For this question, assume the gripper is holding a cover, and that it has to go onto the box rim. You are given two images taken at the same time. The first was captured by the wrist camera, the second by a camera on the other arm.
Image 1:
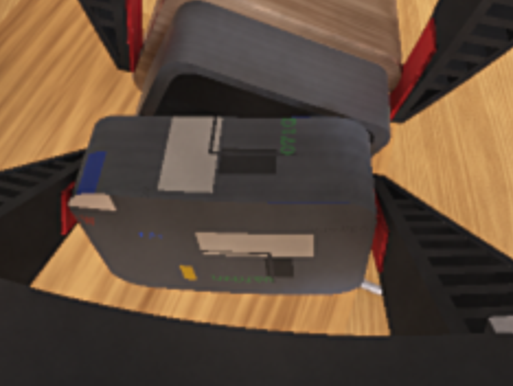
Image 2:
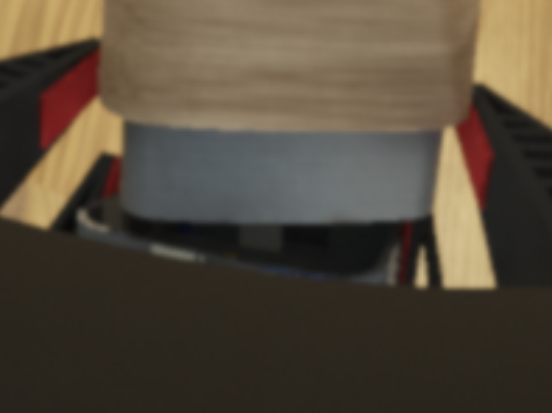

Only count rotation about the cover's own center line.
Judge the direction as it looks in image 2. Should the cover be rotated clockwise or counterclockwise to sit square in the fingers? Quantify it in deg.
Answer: 5.4 degrees counterclockwise

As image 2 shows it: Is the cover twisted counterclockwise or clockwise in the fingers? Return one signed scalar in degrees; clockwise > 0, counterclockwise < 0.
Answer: 5.4

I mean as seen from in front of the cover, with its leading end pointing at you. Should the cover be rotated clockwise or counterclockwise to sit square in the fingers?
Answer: Counterclockwise

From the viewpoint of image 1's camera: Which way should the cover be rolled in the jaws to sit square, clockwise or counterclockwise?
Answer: Clockwise
